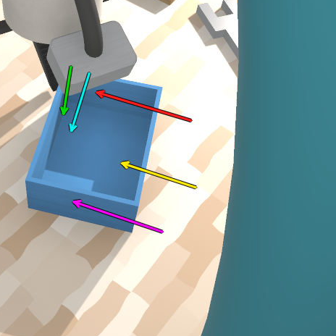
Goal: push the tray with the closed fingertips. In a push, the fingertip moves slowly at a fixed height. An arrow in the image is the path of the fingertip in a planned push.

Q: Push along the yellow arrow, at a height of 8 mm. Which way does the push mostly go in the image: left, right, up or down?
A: left

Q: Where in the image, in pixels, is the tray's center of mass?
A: (96, 150)

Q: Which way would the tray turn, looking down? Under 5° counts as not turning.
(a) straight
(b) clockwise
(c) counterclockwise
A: a
